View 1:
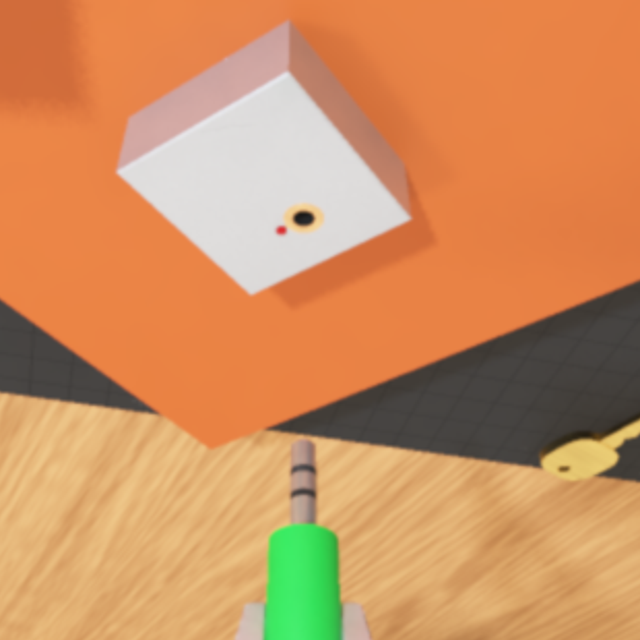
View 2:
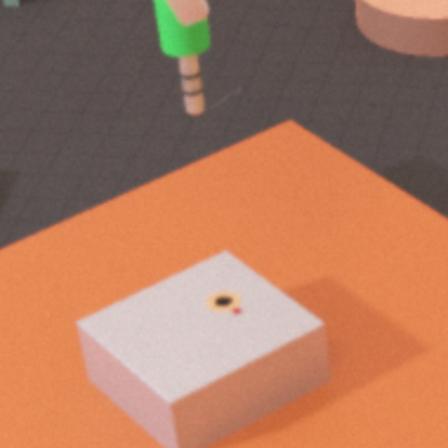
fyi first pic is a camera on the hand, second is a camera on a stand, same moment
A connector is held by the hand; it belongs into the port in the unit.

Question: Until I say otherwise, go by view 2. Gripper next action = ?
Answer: It's lined up and straight, so guide it straight in.
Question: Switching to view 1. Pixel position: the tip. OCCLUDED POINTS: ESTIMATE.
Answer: [303, 443]
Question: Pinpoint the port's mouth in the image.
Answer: [303, 218]
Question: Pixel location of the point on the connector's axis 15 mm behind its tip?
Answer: [303, 548]
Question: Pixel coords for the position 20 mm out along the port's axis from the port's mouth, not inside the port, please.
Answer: [303, 306]
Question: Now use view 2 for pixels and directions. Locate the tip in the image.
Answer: [195, 111]
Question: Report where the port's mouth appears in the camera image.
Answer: [223, 301]
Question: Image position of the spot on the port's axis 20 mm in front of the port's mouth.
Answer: [211, 220]
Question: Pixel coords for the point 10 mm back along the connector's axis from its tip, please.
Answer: [189, 64]
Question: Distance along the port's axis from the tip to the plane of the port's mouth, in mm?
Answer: 44.7 mm
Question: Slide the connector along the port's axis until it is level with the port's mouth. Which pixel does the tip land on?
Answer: [223, 301]
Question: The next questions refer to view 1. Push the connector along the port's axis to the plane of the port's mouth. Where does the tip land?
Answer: [303, 218]
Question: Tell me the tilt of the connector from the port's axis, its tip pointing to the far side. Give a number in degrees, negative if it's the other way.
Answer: 0
